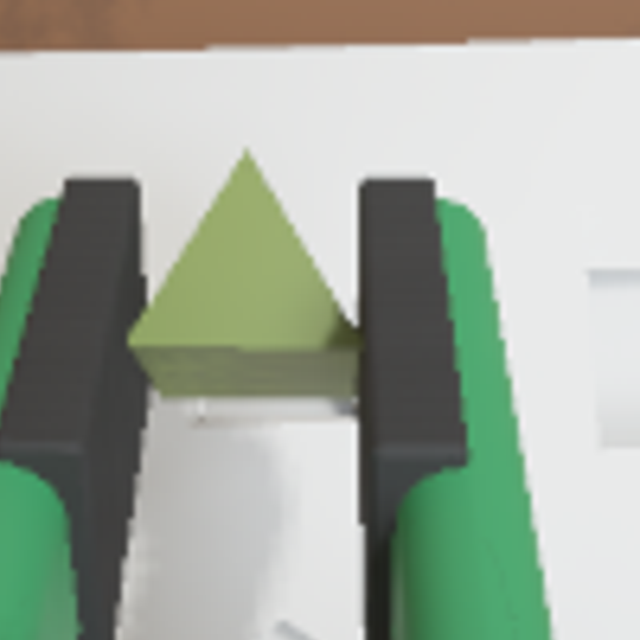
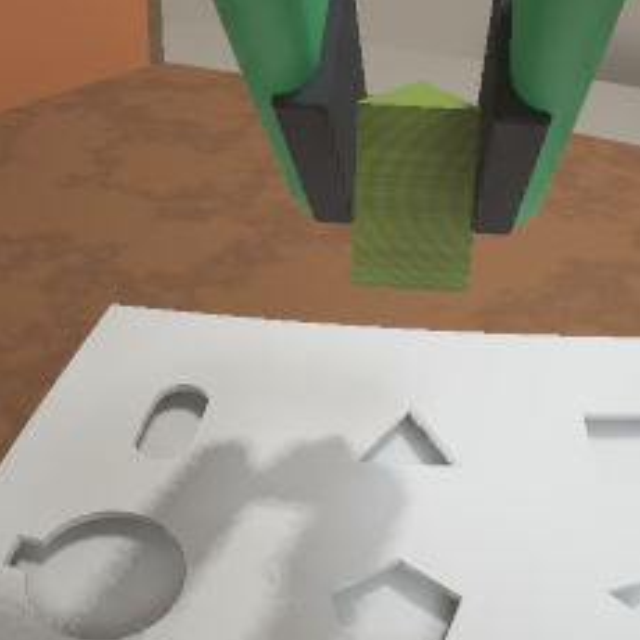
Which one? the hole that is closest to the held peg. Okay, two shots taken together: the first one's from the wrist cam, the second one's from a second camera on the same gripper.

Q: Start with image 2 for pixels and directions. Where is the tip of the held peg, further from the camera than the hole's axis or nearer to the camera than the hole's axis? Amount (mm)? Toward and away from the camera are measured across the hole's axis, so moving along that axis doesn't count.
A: Nearer, 4.0 mm

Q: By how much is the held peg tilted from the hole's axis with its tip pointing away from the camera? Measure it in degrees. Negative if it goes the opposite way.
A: 0

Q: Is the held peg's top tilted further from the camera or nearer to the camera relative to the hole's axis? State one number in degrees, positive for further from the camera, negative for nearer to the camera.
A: 0

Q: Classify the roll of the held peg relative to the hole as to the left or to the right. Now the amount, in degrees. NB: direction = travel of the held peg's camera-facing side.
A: Left, 1°

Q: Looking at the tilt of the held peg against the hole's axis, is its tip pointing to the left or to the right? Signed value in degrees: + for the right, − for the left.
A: 0
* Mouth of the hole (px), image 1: (278, 370)
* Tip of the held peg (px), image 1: (260, 345)
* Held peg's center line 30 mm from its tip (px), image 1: (245, 279)
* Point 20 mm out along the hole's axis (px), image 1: (273, 342)
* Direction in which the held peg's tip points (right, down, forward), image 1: [0.01, 0.41, 0.91]
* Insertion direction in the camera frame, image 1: [0.01, 0.41, 0.91]
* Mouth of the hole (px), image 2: (406, 441)
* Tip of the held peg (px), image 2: (411, 273)
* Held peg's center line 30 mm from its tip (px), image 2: (420, 98)
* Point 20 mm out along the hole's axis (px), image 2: (410, 364)
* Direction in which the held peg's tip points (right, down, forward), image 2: [-0.05, 0.92, 0.39]
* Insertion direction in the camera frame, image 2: [-0.05, 0.92, 0.39]
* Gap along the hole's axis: 41.9 mm
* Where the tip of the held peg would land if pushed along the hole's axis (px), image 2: (402, 455)
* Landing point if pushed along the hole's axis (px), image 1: (275, 403)
